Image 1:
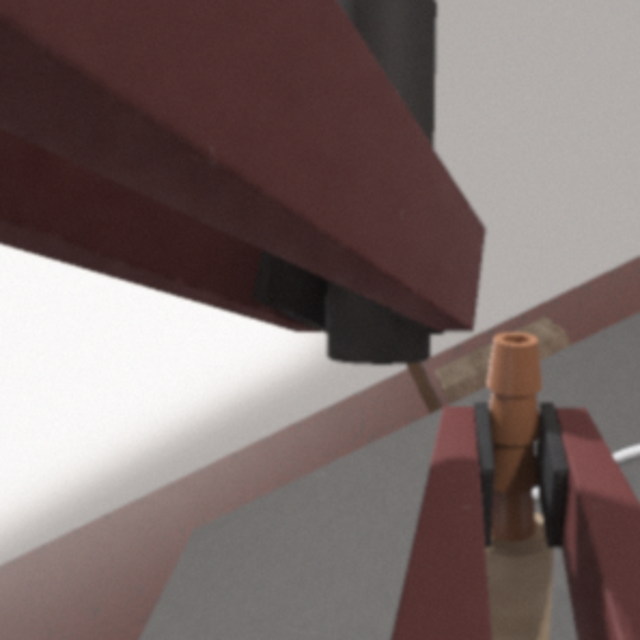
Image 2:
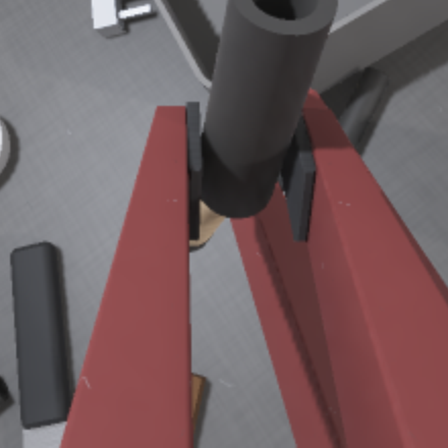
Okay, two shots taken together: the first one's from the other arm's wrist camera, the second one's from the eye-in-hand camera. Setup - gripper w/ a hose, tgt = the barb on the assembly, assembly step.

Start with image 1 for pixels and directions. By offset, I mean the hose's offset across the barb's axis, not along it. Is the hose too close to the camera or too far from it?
Too close
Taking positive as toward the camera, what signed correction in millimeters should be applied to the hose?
-12.4 mm
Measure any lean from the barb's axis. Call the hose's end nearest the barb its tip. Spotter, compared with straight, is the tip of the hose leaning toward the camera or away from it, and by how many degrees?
Toward the camera, 12°
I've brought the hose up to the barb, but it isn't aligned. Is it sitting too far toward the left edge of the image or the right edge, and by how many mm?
The left edge, 17.3 mm
